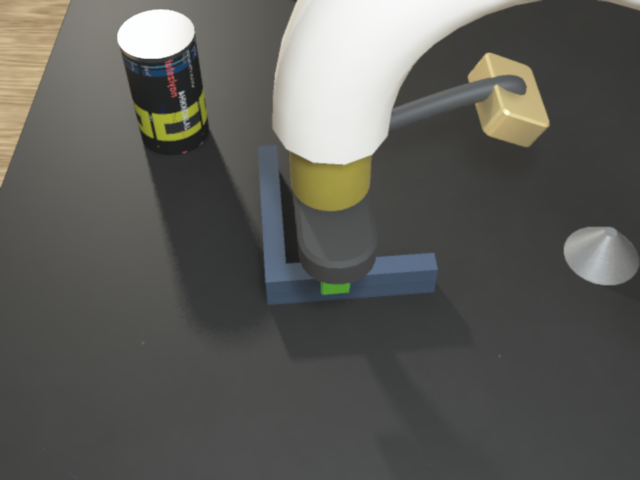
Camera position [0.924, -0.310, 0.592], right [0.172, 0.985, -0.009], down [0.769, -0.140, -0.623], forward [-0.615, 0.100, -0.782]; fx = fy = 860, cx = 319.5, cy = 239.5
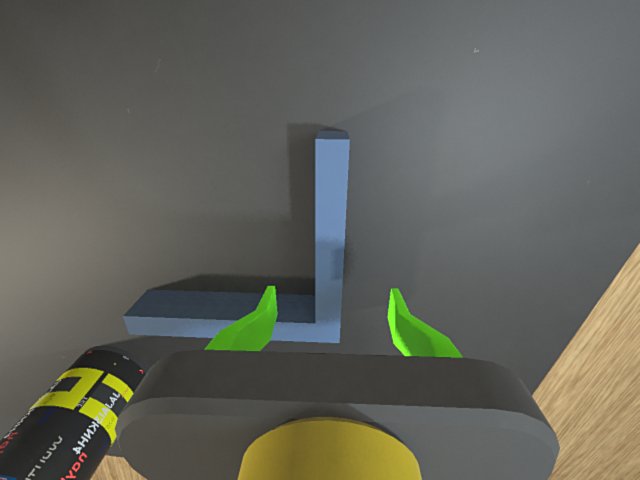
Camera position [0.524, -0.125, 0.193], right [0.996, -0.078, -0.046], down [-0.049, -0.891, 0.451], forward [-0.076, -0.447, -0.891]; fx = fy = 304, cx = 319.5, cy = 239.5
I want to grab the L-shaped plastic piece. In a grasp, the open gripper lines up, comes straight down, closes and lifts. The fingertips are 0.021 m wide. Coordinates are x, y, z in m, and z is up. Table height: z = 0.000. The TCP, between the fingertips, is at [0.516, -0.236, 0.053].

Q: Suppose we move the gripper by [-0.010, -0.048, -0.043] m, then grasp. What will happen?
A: A finger hits the L-shaped plastic piece on the way in.

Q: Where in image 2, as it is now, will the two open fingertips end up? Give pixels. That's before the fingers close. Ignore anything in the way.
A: [282, 315] and [366, 317]

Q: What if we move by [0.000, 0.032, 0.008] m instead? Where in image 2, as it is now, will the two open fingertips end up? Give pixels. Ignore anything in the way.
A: [264, 261] and [393, 263]

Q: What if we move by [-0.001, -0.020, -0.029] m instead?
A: [286, 297] and [380, 299]

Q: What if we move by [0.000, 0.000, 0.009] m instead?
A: [273, 311] and [391, 314]

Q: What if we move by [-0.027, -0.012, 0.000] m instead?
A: [235, 318] and [343, 321]
